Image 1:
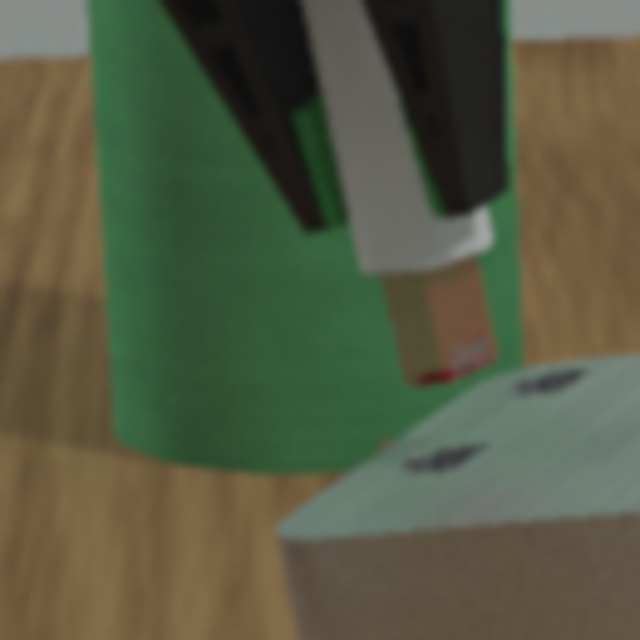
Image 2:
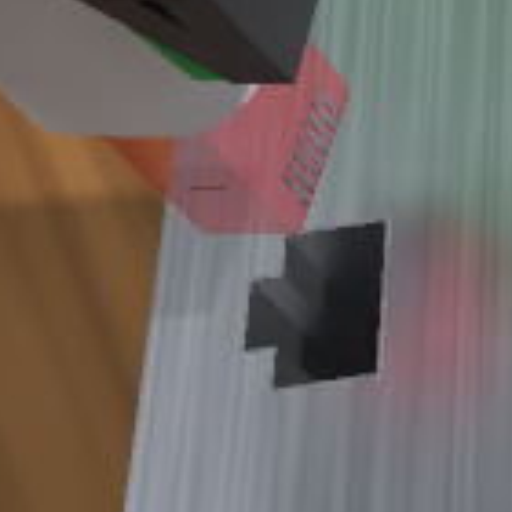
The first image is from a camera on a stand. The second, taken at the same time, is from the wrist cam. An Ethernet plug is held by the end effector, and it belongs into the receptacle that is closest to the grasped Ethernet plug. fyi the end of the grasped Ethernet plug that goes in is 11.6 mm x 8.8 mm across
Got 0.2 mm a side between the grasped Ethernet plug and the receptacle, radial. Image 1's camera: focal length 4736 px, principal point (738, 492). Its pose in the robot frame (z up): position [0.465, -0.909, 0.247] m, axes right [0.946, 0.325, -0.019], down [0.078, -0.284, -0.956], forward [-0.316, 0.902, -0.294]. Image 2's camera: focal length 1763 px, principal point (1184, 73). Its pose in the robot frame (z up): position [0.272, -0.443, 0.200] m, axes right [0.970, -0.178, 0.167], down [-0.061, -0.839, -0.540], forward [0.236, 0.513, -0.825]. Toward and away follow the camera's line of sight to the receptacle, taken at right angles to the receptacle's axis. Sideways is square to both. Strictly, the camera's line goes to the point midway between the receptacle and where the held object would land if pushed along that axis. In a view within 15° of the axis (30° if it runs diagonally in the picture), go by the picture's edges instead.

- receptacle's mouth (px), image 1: (447, 459)
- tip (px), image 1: (452, 374)
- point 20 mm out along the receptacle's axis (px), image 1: (417, 306)
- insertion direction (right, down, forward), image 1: [0.17, 0.96, 0.24]
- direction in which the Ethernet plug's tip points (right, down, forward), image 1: [0.19, 0.96, 0.20]
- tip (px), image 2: (280, 161)
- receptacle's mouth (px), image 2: (330, 303)
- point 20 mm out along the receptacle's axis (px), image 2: (199, 170)
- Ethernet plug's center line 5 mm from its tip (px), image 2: (245, 123)
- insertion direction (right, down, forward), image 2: [-0.01, 0.52, 0.85]
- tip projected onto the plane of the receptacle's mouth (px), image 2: (335, 222)
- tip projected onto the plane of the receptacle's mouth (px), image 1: (466, 445)
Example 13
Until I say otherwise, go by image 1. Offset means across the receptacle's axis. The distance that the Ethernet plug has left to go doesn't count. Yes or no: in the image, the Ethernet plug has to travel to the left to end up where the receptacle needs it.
Yes
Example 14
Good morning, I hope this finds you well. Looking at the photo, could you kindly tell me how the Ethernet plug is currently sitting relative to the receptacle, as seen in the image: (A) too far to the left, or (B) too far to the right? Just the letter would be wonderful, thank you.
B
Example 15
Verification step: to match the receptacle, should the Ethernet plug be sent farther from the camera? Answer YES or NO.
NO
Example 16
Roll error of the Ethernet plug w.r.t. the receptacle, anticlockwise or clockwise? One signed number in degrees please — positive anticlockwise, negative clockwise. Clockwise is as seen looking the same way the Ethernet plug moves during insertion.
-12
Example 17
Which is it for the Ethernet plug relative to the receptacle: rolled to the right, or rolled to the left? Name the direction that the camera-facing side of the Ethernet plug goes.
left
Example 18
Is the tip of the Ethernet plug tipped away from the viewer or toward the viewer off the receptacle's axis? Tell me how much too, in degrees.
toward, 2°
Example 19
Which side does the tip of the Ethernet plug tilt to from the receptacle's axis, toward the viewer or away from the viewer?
toward
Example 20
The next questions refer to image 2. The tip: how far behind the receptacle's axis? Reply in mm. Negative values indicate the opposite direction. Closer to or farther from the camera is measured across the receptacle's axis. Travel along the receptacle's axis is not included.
5
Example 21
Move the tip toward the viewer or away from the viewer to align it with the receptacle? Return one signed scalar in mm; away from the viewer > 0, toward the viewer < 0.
-5
